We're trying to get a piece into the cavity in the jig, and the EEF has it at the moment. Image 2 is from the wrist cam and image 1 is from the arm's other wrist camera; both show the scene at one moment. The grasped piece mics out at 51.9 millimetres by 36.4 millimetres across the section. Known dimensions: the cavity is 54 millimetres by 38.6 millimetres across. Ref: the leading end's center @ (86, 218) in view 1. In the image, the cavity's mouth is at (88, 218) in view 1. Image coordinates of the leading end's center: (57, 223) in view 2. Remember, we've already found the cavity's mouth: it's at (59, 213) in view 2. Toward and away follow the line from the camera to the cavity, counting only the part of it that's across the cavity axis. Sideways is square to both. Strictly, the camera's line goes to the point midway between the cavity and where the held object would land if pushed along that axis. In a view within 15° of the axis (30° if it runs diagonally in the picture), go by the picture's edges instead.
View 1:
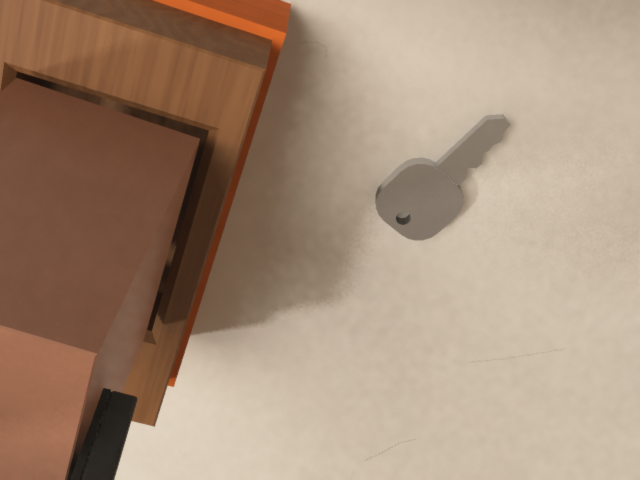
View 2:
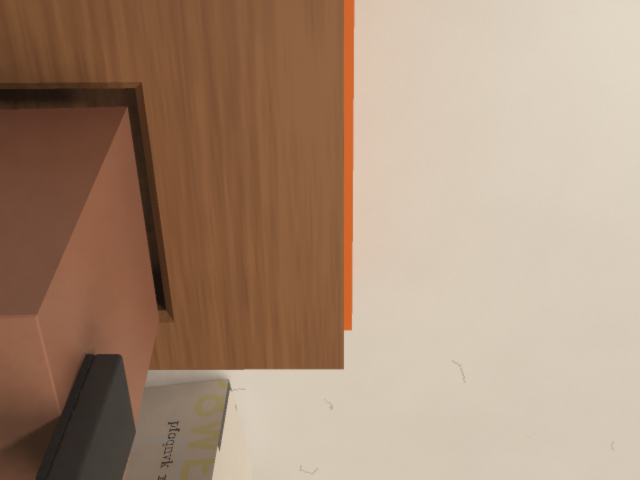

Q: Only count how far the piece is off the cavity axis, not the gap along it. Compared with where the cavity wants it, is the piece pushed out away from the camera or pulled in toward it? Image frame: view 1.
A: Pulled in

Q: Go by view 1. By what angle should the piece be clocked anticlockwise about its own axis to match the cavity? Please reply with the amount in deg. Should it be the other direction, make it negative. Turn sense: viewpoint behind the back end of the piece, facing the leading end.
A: 0

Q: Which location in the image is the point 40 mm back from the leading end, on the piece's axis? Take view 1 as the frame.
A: (12, 333)

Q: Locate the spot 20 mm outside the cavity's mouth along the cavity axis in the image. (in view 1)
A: (61, 270)

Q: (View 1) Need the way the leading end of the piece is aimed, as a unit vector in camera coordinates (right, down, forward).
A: [0.06, -0.51, 0.86]

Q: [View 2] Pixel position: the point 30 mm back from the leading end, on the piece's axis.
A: (17, 308)

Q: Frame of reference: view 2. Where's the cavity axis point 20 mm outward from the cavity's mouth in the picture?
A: (29, 264)

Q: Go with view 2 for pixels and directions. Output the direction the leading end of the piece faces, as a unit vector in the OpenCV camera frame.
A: [-0.04, -0.52, 0.85]

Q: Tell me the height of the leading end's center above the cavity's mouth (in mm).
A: 2.2 mm

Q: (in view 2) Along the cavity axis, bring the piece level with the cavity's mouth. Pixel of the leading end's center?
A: (60, 218)

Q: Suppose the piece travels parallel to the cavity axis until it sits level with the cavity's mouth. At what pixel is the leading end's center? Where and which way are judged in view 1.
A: (89, 213)

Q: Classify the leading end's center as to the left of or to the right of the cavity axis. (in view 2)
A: right
